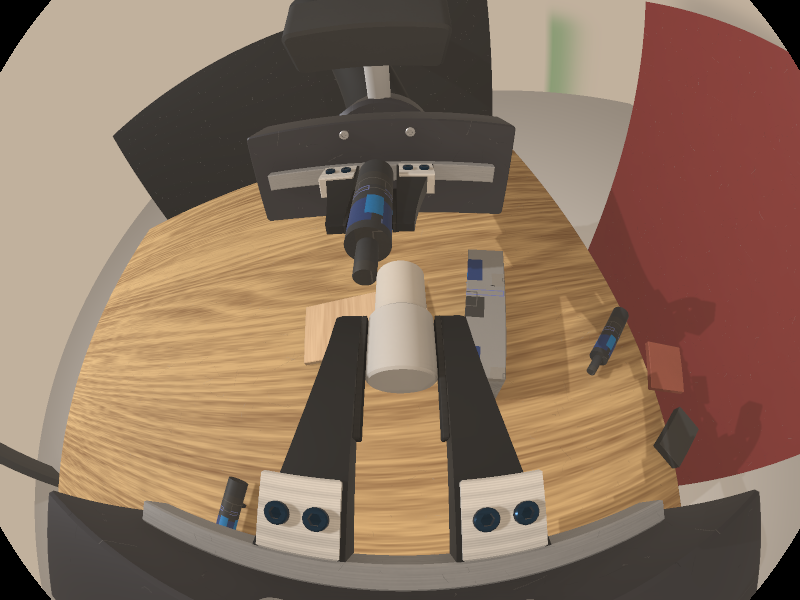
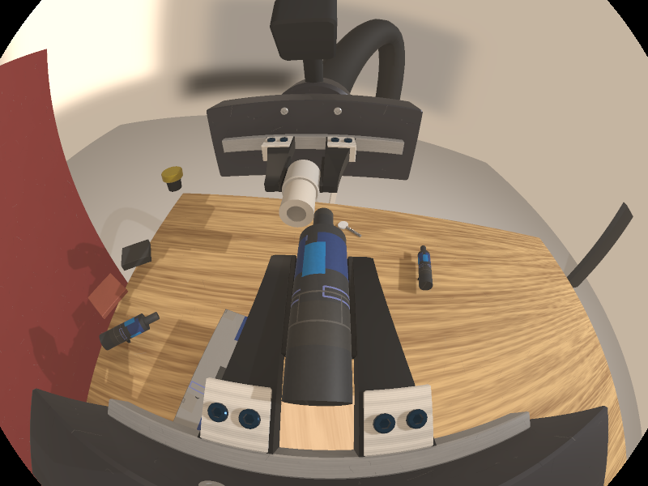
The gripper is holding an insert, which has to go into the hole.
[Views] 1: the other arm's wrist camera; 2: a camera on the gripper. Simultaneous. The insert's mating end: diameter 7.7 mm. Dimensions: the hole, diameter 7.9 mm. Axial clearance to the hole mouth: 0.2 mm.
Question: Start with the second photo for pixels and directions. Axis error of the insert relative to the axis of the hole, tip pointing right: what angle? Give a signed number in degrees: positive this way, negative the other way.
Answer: 0
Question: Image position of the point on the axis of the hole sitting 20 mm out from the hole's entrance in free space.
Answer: (290, 251)
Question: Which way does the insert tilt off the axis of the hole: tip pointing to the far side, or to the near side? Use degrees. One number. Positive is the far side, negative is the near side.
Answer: 0
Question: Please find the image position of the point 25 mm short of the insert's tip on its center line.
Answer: (321, 264)
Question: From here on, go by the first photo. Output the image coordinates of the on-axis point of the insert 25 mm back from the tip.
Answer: (369, 227)
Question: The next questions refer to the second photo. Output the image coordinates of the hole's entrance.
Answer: (296, 214)
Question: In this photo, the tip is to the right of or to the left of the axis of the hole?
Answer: right
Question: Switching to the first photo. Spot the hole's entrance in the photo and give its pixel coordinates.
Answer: (400, 277)
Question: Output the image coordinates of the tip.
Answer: (364, 277)
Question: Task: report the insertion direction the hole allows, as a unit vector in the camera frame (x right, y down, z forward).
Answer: [0.01, 0.79, -0.61]
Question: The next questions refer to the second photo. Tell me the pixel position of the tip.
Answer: (323, 215)
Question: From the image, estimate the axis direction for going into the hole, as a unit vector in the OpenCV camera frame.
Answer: [0.02, -0.71, 0.70]
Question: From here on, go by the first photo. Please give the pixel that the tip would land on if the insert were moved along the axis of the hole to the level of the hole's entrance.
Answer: (364, 278)
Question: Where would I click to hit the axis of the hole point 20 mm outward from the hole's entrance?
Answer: (399, 234)
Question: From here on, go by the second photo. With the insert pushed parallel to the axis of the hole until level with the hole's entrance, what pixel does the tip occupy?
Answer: (323, 214)
